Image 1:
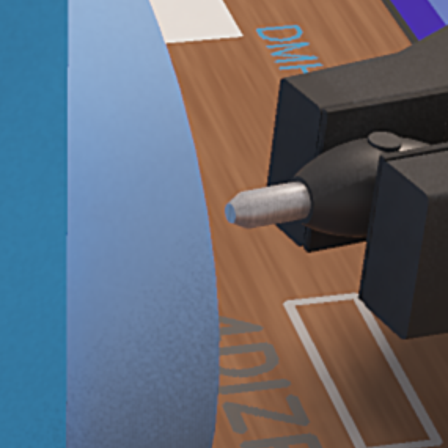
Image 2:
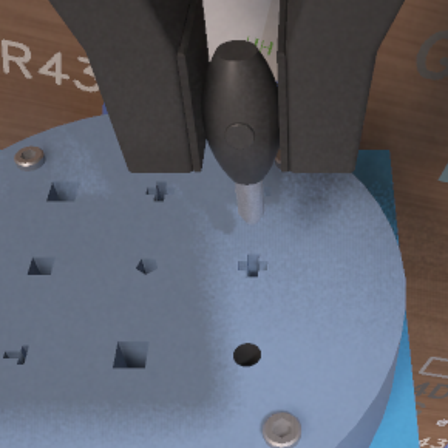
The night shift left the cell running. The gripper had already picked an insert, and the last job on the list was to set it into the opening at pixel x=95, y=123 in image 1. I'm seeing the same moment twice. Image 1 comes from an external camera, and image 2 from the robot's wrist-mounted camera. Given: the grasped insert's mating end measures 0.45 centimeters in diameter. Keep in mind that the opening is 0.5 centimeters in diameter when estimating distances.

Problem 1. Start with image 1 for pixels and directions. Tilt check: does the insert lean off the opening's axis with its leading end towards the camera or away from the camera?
Towards
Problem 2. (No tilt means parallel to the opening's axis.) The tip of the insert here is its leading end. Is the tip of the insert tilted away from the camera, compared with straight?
No
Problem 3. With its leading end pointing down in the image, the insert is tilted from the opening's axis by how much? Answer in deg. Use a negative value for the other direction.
-4
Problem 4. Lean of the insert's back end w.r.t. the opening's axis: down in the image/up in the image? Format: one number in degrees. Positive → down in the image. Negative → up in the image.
4
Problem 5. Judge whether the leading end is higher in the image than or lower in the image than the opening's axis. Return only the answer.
Lower
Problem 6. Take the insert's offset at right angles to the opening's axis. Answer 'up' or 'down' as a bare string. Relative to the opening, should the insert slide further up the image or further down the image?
up
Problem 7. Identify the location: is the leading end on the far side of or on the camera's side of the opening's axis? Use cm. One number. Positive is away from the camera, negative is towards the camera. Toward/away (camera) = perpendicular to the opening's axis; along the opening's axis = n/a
0.77
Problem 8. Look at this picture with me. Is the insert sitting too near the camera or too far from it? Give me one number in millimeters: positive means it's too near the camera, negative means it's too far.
-7.7 mm
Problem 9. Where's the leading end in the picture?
(230, 213)
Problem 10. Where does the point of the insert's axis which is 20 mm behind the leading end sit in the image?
(369, 187)
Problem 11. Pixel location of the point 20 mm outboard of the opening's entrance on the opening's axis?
(248, 86)
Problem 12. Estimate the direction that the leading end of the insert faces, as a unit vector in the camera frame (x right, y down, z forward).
[-0.87, 0.16, -0.48]
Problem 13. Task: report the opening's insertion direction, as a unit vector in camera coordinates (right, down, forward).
[-0.88, 0.23, -0.42]
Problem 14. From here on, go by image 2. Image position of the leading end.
(252, 220)
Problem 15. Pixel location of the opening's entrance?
(247, 354)
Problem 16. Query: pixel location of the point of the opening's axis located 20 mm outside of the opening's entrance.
(238, 284)
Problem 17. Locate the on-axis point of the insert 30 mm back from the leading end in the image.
(237, 57)
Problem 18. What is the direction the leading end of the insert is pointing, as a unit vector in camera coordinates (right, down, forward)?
[0.01, 0.68, 0.73]
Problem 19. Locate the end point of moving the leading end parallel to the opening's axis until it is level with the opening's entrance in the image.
(258, 284)
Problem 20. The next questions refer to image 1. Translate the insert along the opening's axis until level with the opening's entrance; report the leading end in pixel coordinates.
(99, 248)
